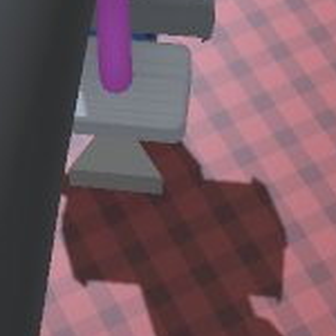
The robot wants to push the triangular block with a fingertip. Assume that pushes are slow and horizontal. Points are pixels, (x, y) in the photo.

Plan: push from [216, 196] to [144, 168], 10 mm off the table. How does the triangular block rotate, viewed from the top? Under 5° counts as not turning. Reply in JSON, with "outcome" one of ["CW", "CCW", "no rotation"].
{"outcome": "CW"}
